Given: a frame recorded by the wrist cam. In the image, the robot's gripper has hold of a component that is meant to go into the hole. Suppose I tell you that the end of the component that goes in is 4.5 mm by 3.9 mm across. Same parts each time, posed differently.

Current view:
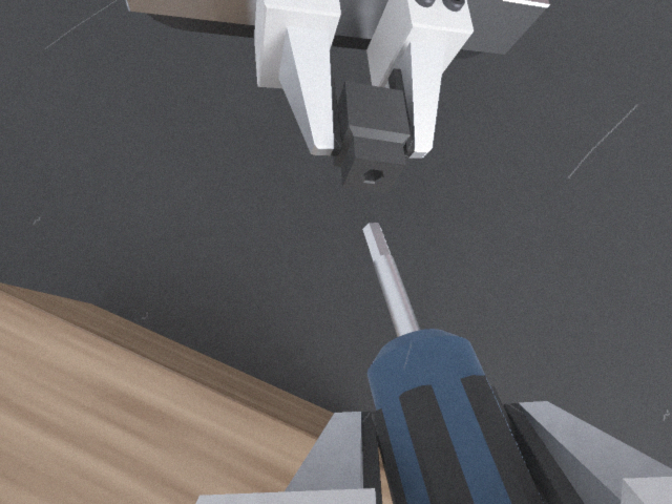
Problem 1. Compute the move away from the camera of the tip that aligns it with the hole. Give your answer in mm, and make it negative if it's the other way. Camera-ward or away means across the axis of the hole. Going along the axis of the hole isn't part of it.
-4
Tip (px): (371, 227)
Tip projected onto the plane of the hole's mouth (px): (367, 186)

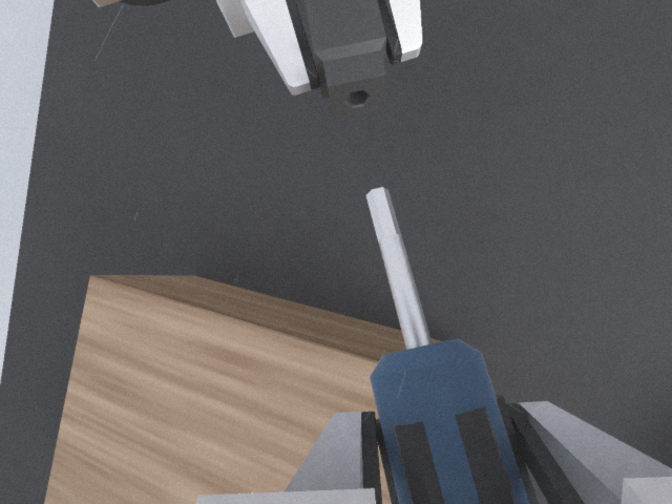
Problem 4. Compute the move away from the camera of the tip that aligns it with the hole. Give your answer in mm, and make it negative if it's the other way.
+1
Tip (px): (376, 191)
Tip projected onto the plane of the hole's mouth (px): (356, 95)

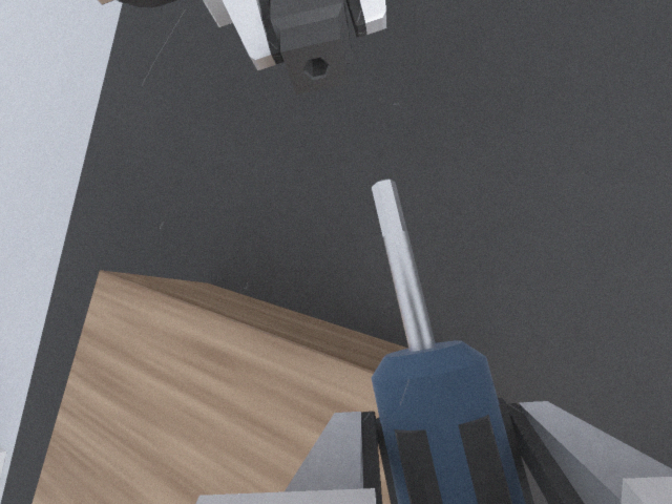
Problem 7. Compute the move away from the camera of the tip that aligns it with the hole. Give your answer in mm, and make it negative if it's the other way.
-2
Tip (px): (383, 183)
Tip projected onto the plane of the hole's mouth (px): (366, 71)

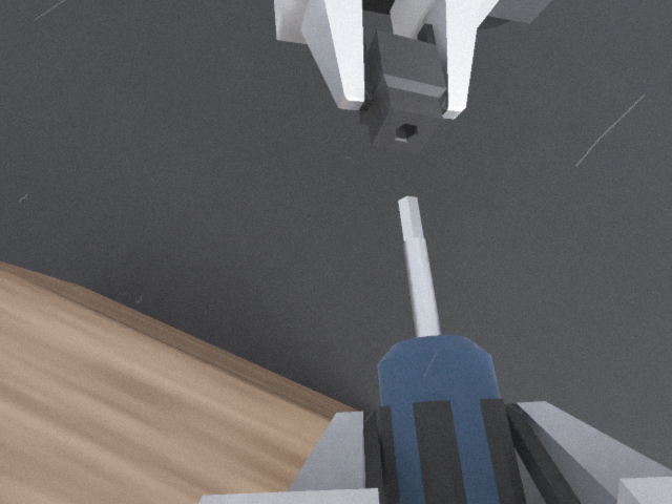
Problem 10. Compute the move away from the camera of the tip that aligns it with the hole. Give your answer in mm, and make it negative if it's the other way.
-3
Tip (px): (407, 200)
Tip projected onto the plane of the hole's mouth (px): (399, 145)

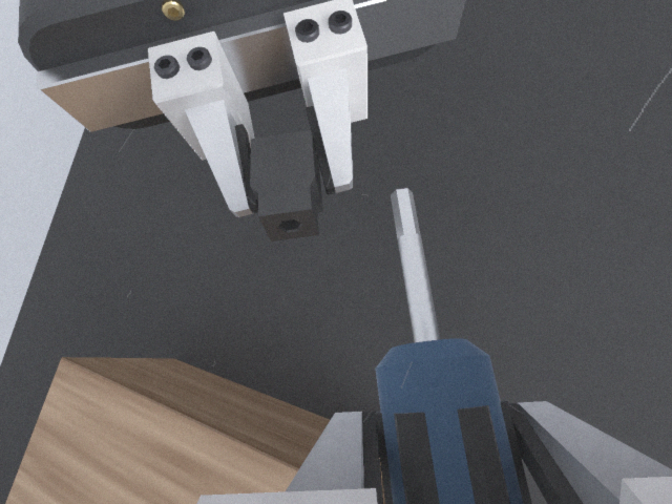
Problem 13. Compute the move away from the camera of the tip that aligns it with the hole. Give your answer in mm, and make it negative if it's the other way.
+12
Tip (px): (401, 192)
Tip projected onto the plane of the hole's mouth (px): (398, 181)
